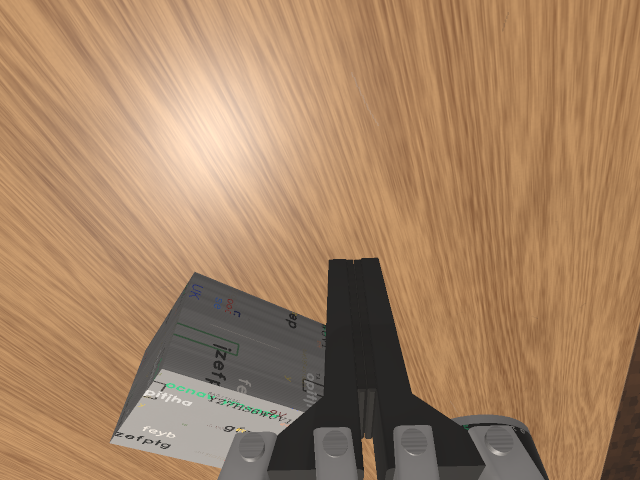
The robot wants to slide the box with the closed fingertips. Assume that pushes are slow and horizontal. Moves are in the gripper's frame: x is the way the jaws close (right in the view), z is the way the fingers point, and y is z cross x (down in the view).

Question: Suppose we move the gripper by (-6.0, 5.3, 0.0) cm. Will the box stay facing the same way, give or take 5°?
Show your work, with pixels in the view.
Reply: The push goes from (353, 286) to (199, 384).
In the view, it goes mostly left.
The center of mass is at (242, 385). Projected to the push's height, it's at (239, 401).
The push's line passes above the center of mass.
Pushing left, above the center of mass, turns it counterclockwise.
Answer: No.

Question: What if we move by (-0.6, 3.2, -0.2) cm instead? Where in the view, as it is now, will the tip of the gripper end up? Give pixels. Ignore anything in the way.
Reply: (335, 354)

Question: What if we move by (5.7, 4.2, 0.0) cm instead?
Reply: (506, 359)

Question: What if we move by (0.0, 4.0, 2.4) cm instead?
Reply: (348, 309)
